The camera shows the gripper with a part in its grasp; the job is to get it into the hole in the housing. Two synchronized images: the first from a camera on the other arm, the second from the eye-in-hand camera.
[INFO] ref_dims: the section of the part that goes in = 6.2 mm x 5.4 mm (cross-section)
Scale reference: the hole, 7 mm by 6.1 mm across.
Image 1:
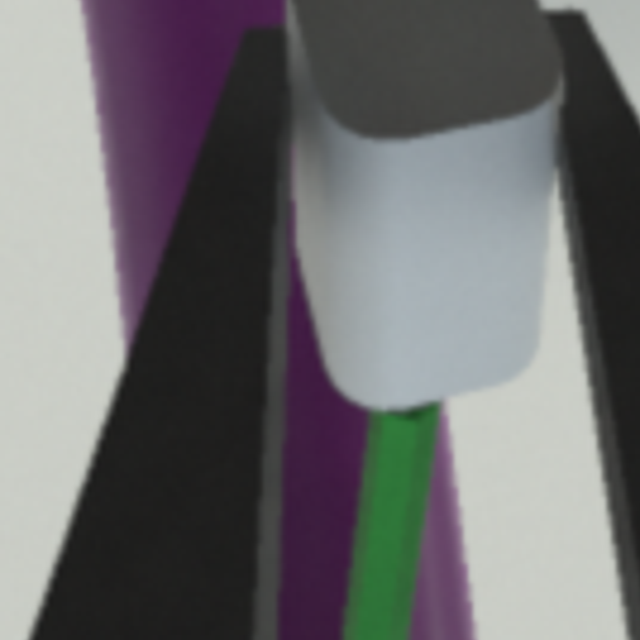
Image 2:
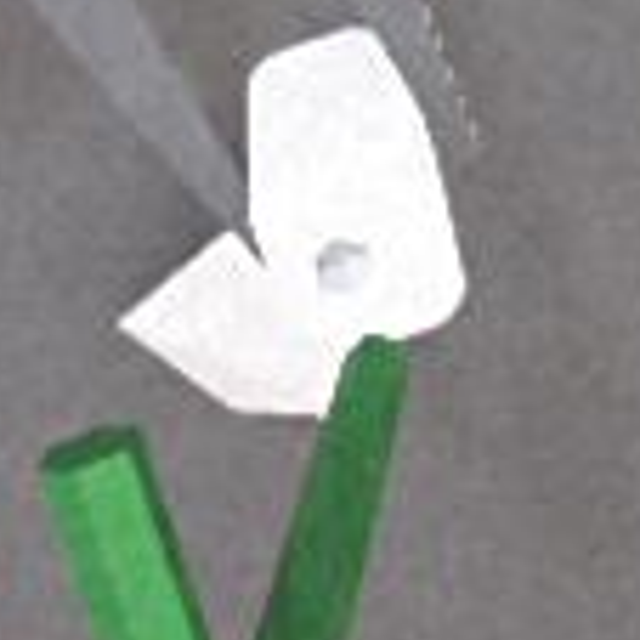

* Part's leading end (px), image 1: (408, 391)
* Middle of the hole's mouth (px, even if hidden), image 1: (393, 295)
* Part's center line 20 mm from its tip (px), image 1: (388, 541)
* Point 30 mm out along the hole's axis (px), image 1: (392, 486)
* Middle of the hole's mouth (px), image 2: (344, 269)
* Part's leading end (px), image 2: (377, 360)
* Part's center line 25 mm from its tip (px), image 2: (345, 479)
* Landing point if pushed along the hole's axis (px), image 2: (366, 277)
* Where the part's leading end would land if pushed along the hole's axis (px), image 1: (410, 274)
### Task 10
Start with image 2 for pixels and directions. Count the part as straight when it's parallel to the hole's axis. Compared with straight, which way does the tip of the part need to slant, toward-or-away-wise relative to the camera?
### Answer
Toward the camera
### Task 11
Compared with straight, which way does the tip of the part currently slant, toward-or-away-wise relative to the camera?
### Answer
Away from the camera
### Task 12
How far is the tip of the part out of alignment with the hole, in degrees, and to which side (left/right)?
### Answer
9 degrees, right
